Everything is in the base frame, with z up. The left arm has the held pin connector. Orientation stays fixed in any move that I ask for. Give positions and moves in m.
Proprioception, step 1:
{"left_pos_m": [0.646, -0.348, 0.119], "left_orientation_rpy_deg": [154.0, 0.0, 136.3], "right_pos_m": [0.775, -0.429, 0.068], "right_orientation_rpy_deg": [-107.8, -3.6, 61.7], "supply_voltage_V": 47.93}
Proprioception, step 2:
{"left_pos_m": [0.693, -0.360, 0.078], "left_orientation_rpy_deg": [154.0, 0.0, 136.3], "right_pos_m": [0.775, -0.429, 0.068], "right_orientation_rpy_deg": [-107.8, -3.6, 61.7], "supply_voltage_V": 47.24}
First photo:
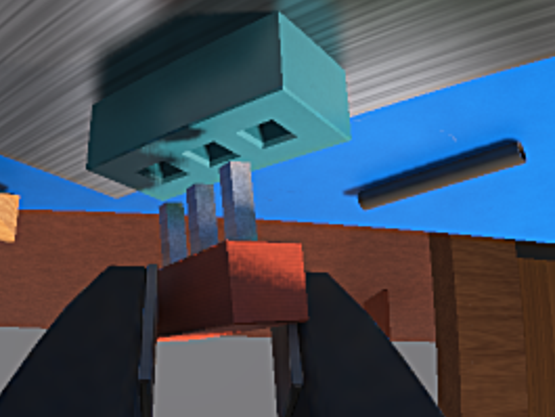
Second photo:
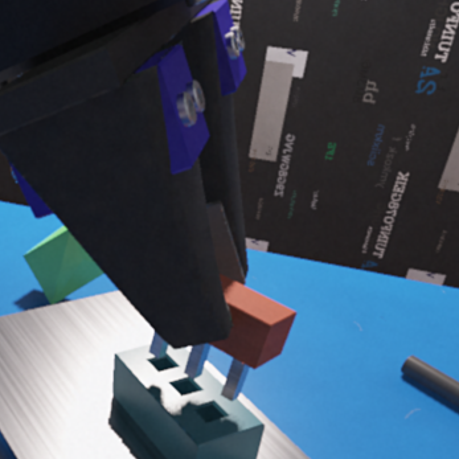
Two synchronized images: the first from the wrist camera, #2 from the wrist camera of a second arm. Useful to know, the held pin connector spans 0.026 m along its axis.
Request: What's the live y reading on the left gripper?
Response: -0.360 m
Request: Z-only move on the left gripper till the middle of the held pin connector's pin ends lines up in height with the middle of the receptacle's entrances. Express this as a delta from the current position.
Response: [0.000, 0.000, -0.006]
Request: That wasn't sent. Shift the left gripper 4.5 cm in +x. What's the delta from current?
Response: [0.045, 0.000, 0.000]
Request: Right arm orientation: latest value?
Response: [-107.8, -3.6, 61.7]
